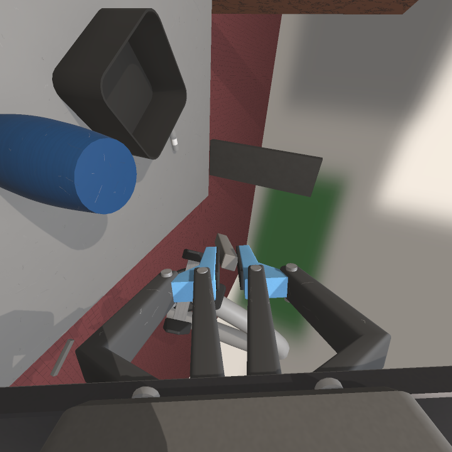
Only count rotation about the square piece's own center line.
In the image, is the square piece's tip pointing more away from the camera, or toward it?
away
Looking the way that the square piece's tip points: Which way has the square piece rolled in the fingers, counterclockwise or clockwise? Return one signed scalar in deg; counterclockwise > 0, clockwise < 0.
-20
